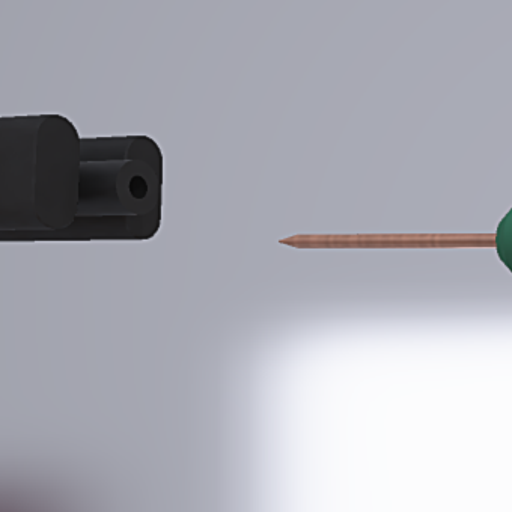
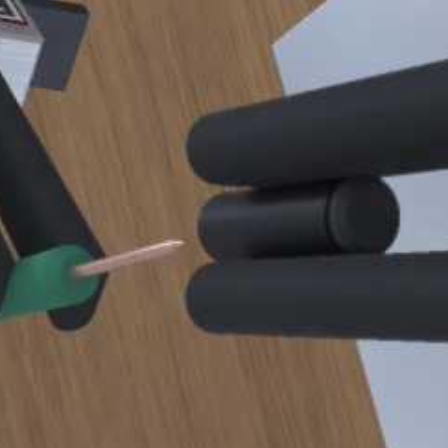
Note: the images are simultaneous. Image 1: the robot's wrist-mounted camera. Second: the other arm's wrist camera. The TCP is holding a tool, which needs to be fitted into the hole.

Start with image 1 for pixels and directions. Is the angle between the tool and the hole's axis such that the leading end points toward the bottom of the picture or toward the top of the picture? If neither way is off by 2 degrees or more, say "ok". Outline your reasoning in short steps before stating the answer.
Leading end at x=279, y=241
30 mm back along its center line: x=456, y=240
If it were straight, that would be at x=447, y=239
The difference has a component of 2.3 px toward the bottom of the picture
At about 6.62 px/mm, that's 2.3 / 6.62 = 0.3 mm
Its tail end leans asin(0.3 / 30) = 1° that way, so its leading end points toward the top of the picture
=> ok
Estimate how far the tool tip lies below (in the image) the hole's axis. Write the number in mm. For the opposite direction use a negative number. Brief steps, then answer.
Leading end at x=279, y=241, hole at x=138, y=187
Gap along the axis ≈ 27.5 mm
Pushed straight in, it lands at x=139, y=243
Its miss has a component of 55.9 px toward the bottom of the picture
Scale that way ≈ 6.06 px/mm
Offset = 55.9 / 6.06 = 9.2 mm
=> 9.2
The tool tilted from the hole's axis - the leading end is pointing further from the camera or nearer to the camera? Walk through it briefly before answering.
If it were straight, the tool would be seen about 52° from end-on
It's seen about 58° from end-on
Its tail end leans 58 - 52 = 6° further from the camera, so its leading end points nearer to the camera
=> nearer
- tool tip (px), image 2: x=184, y=243
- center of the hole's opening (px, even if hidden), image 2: x=228, y=228
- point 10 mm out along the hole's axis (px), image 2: x=189, y=231
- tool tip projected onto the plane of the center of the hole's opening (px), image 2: x=288, y=235
